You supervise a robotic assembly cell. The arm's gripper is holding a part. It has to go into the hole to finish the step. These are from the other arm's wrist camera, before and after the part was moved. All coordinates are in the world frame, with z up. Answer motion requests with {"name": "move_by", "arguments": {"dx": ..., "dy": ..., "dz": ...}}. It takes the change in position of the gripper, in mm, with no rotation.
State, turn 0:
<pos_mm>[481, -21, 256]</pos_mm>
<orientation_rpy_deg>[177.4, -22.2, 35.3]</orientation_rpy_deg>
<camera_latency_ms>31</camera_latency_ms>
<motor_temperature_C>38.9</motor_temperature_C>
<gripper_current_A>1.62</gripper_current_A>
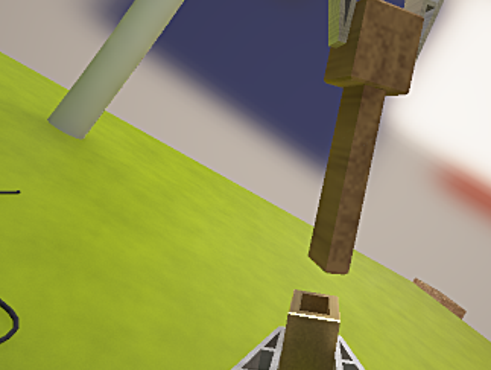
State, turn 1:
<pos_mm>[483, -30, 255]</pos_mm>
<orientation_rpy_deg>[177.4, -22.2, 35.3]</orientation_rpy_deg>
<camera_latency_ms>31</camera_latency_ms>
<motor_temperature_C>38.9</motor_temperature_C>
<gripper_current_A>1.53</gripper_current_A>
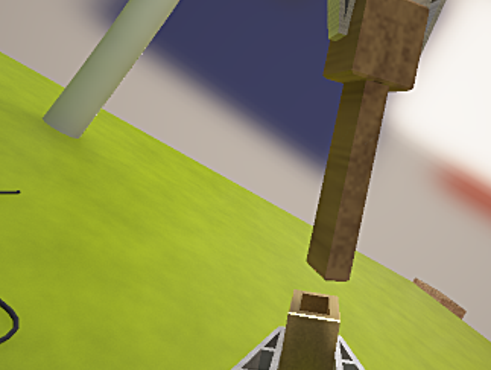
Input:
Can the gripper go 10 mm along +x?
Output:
{"name": "move_by", "arguments": {"dx": 10, "dy": 0, "dz": 0}}
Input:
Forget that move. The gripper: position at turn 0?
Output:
[481, -21, 256]
